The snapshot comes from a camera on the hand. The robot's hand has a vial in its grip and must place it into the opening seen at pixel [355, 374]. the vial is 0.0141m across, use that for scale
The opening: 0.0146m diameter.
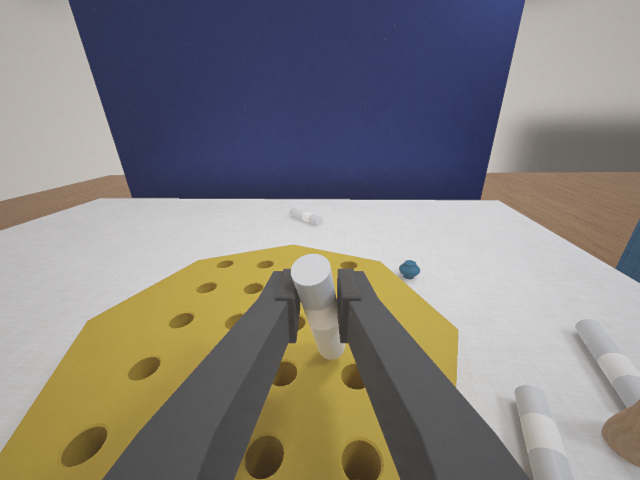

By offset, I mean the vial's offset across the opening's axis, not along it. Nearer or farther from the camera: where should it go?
nearer

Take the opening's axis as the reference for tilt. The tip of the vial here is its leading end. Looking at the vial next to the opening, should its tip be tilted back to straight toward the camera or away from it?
Its tip should be tilted back toward the camera.

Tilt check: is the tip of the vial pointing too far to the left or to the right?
right

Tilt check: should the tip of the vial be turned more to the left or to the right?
left

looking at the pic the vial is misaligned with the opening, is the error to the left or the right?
to the left

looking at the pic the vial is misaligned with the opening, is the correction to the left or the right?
to the right

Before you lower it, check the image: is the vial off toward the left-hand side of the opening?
Yes
